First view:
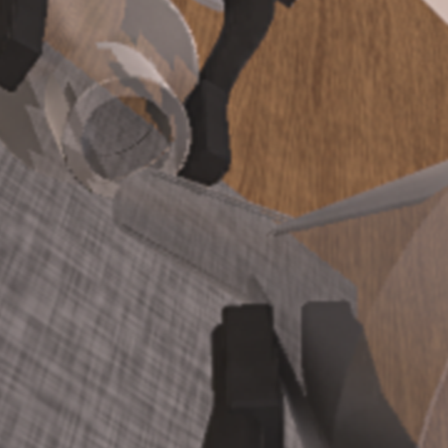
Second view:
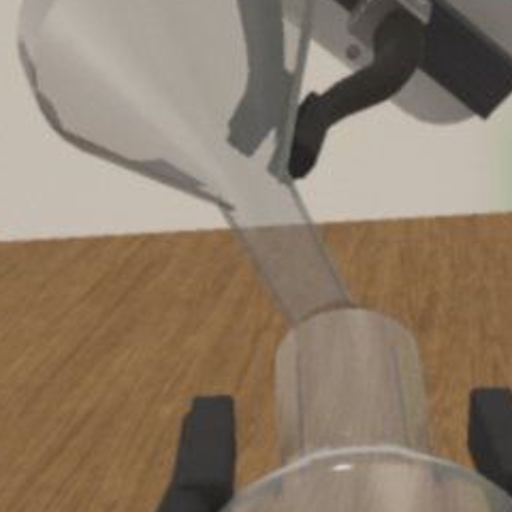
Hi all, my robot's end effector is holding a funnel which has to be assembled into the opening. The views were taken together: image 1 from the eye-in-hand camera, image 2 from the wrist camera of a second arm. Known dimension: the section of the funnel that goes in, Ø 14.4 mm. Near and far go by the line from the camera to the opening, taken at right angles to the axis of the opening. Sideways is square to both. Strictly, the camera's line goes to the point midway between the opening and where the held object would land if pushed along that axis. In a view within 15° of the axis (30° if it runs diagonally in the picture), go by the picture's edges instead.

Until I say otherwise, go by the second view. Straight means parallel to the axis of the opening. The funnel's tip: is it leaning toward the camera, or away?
away
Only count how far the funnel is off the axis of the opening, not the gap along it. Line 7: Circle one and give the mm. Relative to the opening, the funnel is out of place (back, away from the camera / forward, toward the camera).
Back, away from the camera, 4.9 mm
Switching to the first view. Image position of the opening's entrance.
x=127, y=140
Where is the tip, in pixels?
x=140, y=201
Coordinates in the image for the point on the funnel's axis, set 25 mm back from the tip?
x=248, y=251
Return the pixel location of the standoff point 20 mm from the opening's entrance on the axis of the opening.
x=151, y=181
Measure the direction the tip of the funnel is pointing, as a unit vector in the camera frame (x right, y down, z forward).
[-0.69, -0.33, 0.65]
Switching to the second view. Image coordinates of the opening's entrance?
x=346, y=358
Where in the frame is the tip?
x=324, y=321
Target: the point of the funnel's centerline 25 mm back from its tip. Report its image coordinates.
x=265, y=212
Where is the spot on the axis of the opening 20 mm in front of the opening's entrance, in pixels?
x=338, y=273
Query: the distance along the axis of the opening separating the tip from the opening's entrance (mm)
13.7
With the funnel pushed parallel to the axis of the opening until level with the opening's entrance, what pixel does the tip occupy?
x=329, y=381
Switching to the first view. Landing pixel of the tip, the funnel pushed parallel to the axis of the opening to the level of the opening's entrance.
x=124, y=172
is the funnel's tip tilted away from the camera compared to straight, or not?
no
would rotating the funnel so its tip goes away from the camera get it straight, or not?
yes
